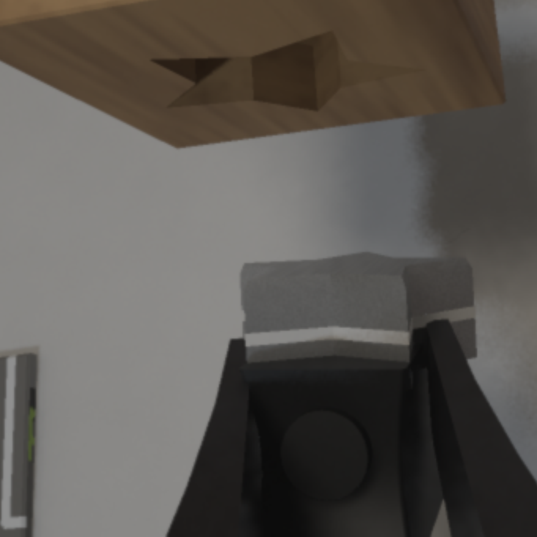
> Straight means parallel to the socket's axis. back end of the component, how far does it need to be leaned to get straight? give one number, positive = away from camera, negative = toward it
-13°
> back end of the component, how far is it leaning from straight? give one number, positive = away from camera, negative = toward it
+13°
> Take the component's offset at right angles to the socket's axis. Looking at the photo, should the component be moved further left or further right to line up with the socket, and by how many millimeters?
Further left, 6.4 mm
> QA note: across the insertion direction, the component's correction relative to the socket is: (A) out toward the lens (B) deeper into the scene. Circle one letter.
A
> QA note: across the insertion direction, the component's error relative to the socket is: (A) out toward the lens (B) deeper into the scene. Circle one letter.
B
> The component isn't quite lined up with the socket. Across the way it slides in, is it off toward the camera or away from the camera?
away
